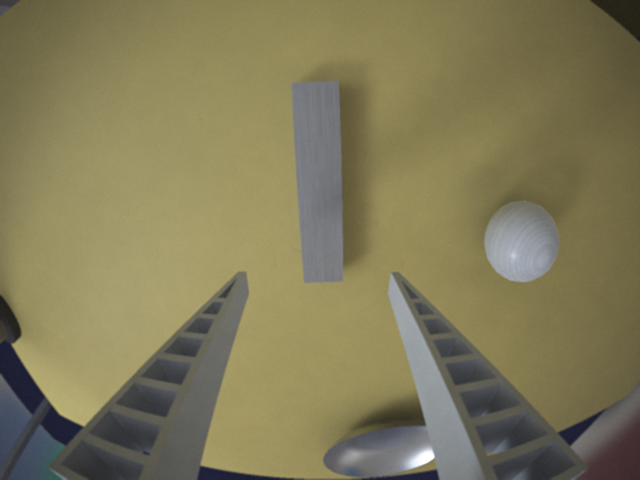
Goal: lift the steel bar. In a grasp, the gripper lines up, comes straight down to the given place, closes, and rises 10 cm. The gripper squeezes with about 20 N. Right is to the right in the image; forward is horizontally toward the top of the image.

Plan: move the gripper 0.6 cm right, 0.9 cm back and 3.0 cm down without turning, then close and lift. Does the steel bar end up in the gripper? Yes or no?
No
